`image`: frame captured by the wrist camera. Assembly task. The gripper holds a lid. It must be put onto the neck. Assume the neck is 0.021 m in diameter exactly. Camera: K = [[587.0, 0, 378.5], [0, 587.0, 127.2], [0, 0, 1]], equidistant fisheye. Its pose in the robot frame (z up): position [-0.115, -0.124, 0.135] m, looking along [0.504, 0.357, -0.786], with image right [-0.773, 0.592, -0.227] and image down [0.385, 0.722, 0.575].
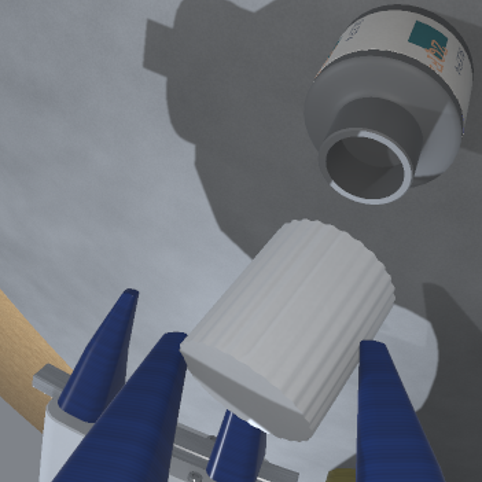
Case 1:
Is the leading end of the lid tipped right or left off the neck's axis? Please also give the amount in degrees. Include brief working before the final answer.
Leading end at (333, 272)
30 mm back along its center line: (245, 391)
If it were straight, that would be at (282, 406)
The difference has a component of 40.3 px left
At about 6.14 px/mm, that's 40.3 / 6.14 = 6.6 mm
Its back end leans asin(6.6 / 30) = 13° that way, so its leading end points right
Answer: right, 13°
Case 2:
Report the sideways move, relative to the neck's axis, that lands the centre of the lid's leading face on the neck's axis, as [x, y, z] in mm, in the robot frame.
[-4.5, -5.1, 0.0]
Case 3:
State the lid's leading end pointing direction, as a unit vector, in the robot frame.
[-0.18, 0.14, -0.97]
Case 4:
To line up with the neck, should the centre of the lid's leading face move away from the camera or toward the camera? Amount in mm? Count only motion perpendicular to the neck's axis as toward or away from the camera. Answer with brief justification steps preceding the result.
Leading end at (333, 272), neck at (364, 169)
Gap along the axis ≈ 23.4 mm
Pushed straight on, it lands at (363, 192)
Its miss has a component of 22.2 px away from the camera
Scale that way ≈ 3.35 px/mm
Offset = 22.2 / 3.35 = 6.6 mm
Answer: toward, 6.6 mm
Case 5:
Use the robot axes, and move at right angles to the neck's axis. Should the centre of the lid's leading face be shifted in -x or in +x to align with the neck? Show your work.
Move right ≈ -1.5 mm, along [-0.59, 0.81, 0.00]
Move away from the camera ≈ -6.6 mm, along [0.81, 0.59, 0.00]
x: -1.5 × -0.59 + -6.6 × 0.81 = -4.5 mm
Answer: -x
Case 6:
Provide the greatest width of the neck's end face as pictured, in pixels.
95 px
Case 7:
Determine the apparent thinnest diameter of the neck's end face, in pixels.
70 px
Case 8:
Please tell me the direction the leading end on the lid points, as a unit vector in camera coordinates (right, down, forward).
[0.44, -0.53, 0.73]
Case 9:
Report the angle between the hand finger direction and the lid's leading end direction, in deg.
26°
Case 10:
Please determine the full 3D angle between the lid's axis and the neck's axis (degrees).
13°
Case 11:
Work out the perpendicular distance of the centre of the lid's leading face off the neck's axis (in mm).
6.8 mm
